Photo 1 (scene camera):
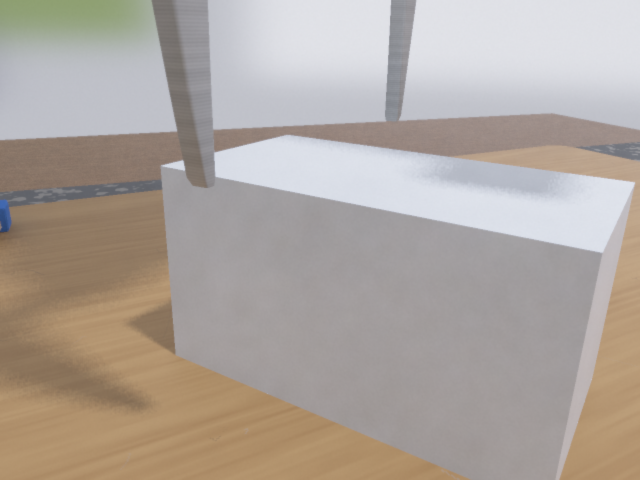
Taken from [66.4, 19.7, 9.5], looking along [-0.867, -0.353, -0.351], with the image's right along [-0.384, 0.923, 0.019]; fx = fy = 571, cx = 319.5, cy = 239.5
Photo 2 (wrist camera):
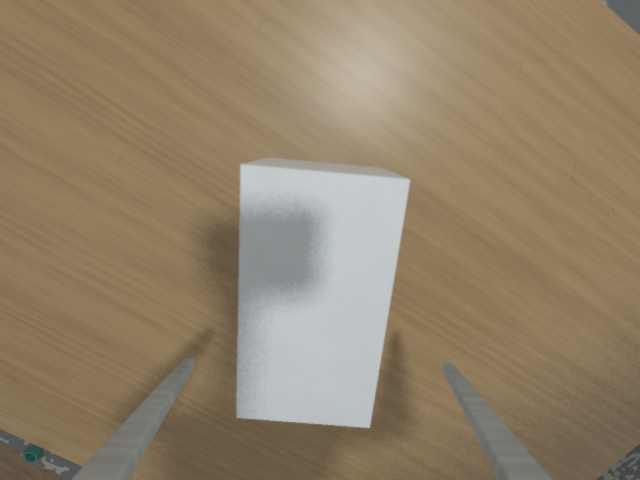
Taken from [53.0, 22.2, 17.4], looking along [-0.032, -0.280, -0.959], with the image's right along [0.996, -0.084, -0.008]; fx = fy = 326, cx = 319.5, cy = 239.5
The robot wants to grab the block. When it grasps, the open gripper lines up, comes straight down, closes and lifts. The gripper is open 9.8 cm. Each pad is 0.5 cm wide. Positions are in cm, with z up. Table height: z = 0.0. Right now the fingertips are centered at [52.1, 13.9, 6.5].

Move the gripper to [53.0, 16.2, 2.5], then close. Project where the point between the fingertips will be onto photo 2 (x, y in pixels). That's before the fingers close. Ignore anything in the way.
[334, 272]

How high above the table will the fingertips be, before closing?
2.5 cm

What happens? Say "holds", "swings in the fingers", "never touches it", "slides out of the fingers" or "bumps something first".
holds
